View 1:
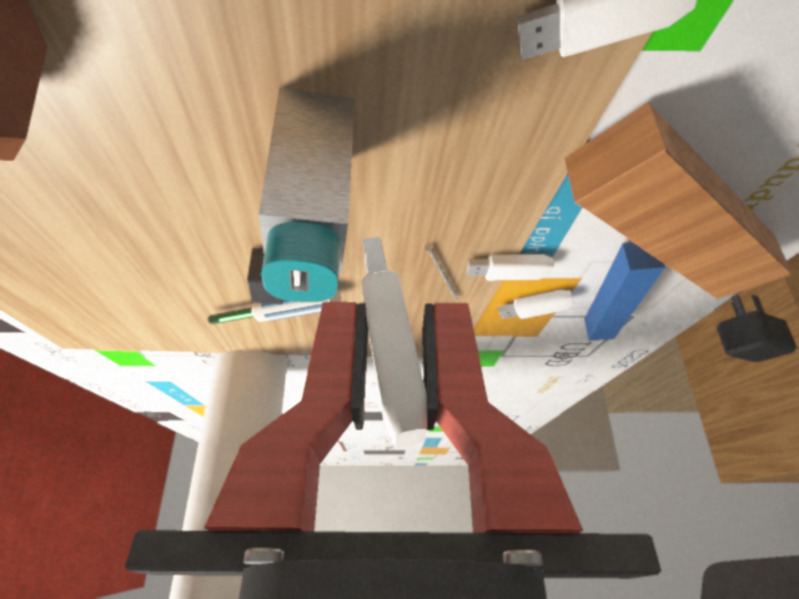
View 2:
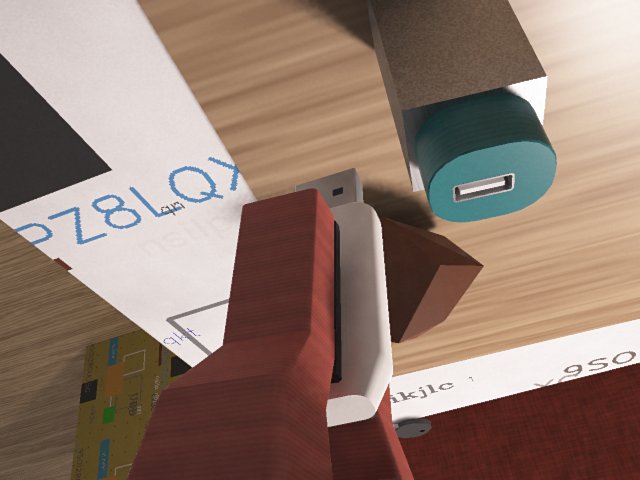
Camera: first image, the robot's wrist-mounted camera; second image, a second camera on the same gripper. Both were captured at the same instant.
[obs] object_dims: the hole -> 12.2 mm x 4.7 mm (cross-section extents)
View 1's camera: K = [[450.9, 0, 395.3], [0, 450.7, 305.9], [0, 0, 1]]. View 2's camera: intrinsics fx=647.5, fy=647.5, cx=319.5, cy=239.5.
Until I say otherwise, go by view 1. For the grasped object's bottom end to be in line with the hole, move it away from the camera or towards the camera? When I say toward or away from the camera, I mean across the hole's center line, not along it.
away
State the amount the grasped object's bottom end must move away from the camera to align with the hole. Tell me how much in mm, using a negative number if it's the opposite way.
30.7
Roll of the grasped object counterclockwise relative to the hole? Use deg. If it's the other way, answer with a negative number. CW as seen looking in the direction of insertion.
10
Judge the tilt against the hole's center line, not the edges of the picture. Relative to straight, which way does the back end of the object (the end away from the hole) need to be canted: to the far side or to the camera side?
Far side
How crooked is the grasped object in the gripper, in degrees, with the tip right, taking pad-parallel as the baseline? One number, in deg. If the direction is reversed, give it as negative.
-11
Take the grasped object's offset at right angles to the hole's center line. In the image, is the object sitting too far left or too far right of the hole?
Right
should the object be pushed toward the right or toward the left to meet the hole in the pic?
toward the left
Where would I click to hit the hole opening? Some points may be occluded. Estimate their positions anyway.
(299, 280)
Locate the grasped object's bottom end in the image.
(372, 252)
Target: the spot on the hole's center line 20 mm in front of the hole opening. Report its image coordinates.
(293, 339)
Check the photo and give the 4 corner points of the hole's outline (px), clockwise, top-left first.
(291, 270), (306, 271), (306, 290), (292, 289)
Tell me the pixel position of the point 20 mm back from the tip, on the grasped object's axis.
(386, 318)
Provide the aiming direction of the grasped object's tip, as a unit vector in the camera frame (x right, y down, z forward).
[-0.19, -0.85, 0.49]
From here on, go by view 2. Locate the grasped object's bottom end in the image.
(328, 184)
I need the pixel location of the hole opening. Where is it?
(483, 187)
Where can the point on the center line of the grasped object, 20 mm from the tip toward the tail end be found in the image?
(328, 261)
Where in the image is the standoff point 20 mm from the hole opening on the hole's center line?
(510, 263)
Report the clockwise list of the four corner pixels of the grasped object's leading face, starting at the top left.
(294, 185), (354, 166), (362, 184), (303, 202)
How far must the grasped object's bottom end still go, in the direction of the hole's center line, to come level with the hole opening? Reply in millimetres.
7.0 mm
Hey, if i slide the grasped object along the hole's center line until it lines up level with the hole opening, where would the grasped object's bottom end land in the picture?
(324, 158)
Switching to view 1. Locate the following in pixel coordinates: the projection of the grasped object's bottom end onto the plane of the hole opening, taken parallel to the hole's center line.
(373, 229)
